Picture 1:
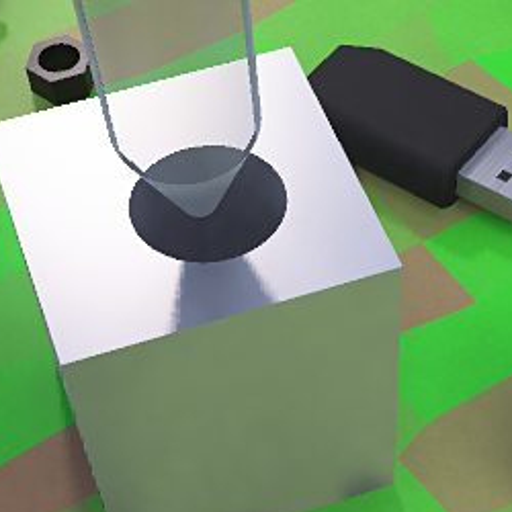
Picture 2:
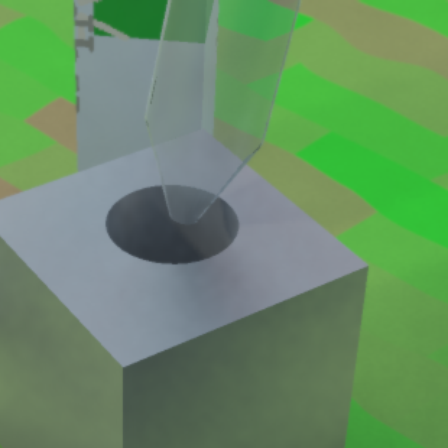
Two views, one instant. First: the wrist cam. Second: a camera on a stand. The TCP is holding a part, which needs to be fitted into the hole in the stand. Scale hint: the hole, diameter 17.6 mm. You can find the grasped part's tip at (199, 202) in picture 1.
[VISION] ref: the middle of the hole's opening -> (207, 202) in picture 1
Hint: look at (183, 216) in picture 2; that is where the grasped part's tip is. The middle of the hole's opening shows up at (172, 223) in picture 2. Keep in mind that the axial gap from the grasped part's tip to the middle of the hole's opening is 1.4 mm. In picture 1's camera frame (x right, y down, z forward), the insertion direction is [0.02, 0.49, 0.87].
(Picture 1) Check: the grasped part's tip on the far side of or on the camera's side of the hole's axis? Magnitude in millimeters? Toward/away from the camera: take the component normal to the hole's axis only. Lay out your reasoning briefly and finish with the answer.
Picture 1: leading end at (199, 202), hole at (207, 202)
Picture 2: leading end at (183, 216), hole at (172, 223)
Let g be the gap along the axis, d the offset away from picture 1's camera, and s the offset to the right in picture 1
s ≈ -0.9 mm
In picture 1 it looks 0.1 mm out along the axis: 0.71 g + 0.7 d = 0.1
In picture 2 it looks 1.0 mm out along the axis: 0.81 g - 0.23 d + 0.55 s = 1.0
Solving: g = 1.5 mm, d = -1.3 mm
Final answer: Camera's side, 1.3 mm
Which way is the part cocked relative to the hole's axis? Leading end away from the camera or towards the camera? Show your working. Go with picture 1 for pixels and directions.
Leading end at (199, 202)
20 mm back along its center line: (176, 76)
If it were straight, that would be at (177, 49)
The difference has a component of 24.6 px towards the camera
At about 7.17 px/mm, that's 24.6 / 7.17 = 3.4 mm
Its top leans asin(3.4 / 20) = 10° that way, so its leading end points away from the camera
Final answer: Away
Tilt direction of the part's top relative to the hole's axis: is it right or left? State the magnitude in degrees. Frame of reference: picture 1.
Left, 1 degree
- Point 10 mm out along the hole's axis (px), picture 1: (198, 131)
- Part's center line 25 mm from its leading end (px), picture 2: (223, 45)
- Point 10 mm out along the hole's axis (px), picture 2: (173, 159)
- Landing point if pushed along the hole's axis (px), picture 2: (183, 224)
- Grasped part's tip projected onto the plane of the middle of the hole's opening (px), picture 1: (201, 211)
